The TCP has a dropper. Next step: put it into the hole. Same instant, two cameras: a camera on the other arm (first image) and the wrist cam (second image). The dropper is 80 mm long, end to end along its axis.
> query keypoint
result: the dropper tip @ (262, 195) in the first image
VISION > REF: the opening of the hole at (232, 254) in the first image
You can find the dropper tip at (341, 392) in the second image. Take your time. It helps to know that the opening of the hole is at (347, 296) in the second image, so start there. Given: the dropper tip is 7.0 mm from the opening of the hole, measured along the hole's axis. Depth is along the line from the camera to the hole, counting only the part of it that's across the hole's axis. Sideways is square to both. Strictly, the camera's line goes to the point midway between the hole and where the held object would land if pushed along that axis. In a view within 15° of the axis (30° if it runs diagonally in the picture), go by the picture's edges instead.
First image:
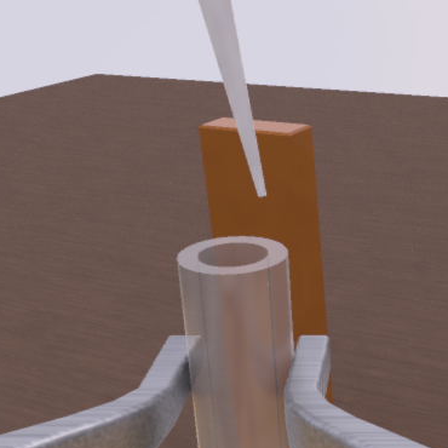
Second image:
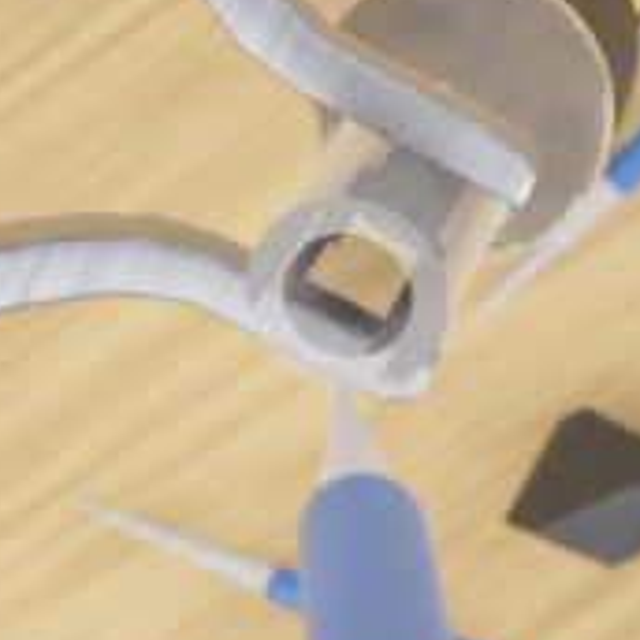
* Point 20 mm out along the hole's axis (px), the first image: (219, 97)
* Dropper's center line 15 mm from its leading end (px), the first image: (233, 76)
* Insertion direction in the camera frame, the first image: [0.00, 0.91, 0.42]
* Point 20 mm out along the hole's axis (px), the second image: (292, 386)
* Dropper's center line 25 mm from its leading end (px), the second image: (354, 479)
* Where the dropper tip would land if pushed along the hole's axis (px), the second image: (359, 361)
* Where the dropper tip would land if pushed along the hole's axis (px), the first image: (265, 247)
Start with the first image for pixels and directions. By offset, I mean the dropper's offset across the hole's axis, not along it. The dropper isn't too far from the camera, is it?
Yes, it is.
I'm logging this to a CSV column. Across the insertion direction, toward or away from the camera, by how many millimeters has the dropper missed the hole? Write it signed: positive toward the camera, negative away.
-2.0
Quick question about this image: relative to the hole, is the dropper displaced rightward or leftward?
It's displaced rightward.
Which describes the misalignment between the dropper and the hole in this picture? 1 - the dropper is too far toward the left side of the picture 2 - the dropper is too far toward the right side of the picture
2
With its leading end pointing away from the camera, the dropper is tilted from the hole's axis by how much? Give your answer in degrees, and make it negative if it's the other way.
-9.6
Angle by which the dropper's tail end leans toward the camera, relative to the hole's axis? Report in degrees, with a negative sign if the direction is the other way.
-9.6
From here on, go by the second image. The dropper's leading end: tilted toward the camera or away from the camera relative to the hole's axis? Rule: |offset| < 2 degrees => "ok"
Away
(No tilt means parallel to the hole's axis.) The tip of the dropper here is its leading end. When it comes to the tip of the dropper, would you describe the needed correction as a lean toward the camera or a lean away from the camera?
Toward
